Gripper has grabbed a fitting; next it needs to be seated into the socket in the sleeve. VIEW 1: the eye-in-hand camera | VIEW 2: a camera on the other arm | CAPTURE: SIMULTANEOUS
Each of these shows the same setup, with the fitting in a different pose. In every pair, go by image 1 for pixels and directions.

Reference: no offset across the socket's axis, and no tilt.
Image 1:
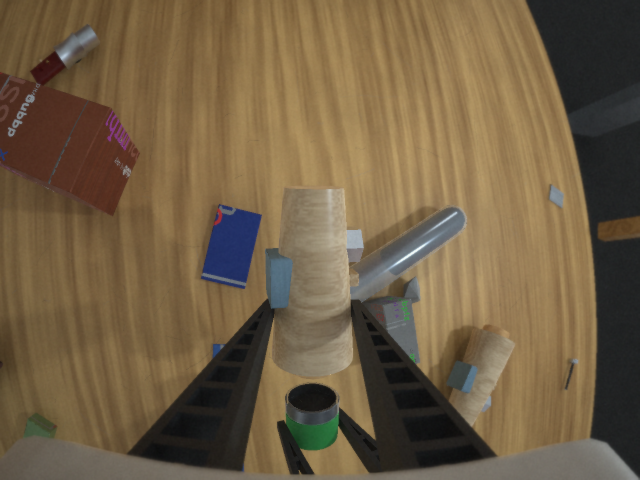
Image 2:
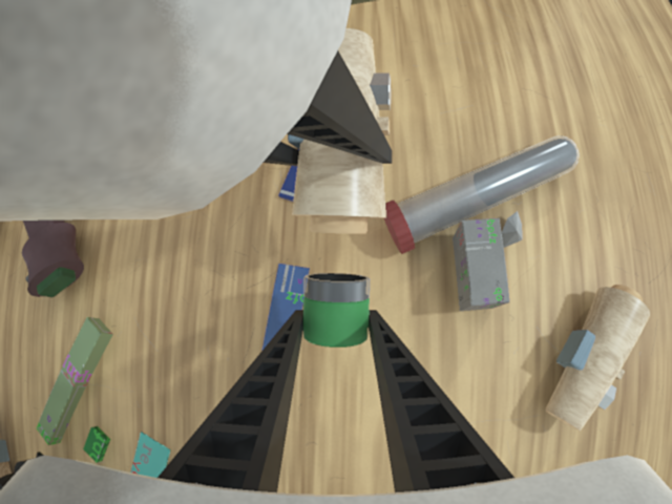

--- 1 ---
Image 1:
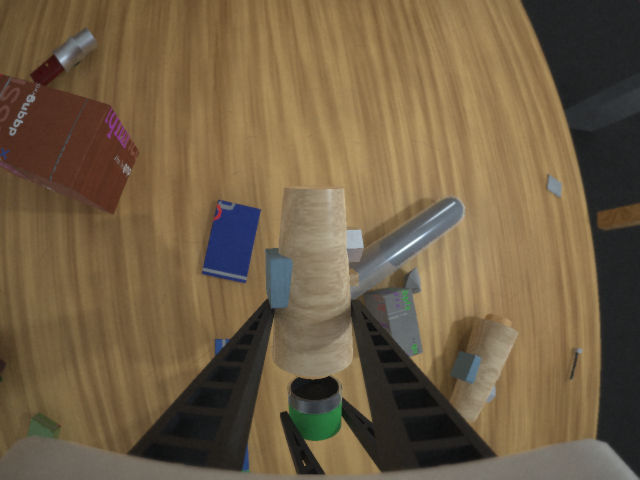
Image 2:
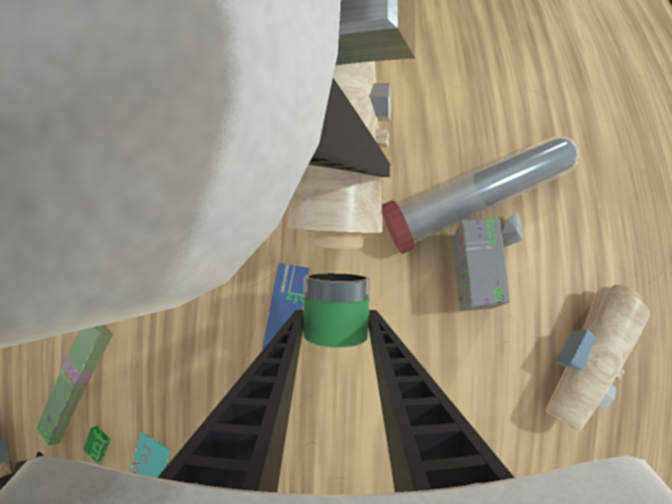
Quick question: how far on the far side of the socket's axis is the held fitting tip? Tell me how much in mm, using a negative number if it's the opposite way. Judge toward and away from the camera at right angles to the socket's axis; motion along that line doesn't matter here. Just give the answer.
-2

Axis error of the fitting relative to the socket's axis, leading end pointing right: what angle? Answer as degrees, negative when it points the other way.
-2

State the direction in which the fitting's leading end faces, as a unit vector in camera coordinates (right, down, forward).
[-0.01, 0.98, 0.20]

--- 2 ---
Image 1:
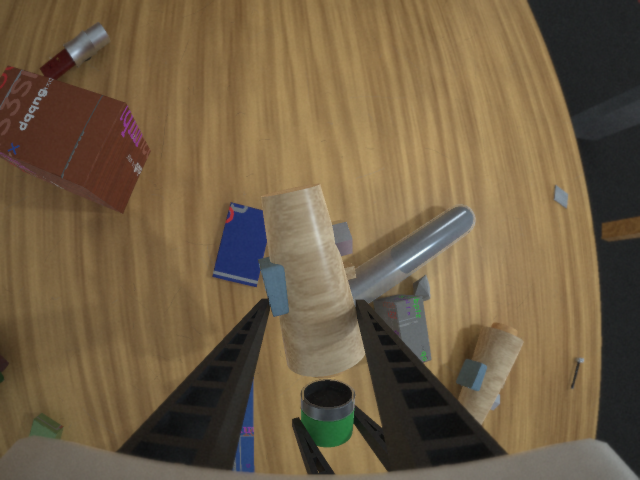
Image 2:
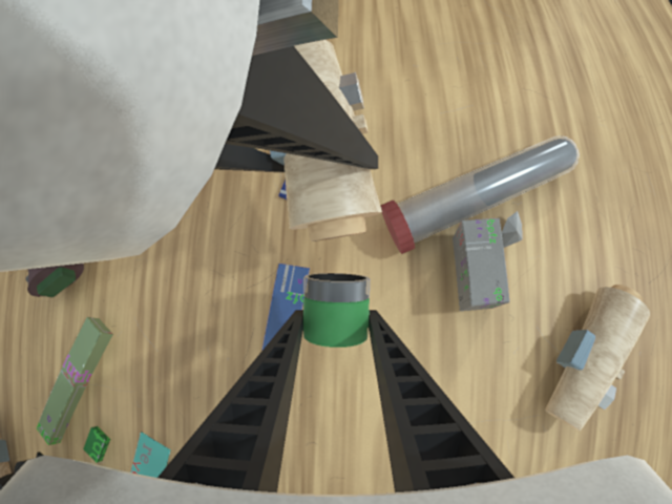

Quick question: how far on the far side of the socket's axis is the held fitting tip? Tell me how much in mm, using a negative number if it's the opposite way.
0

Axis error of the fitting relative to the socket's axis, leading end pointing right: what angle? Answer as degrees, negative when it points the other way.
12

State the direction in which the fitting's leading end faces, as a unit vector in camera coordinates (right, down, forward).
[0.20, 0.96, 0.21]
